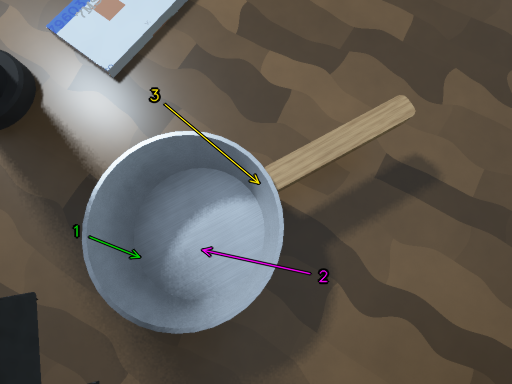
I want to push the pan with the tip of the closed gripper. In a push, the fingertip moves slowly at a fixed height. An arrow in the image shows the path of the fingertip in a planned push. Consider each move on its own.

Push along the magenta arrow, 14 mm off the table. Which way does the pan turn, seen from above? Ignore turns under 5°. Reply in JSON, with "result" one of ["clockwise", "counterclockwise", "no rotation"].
{"result": "clockwise"}

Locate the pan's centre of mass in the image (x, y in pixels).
[202, 224]

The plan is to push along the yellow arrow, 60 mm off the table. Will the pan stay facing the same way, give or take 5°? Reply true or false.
false
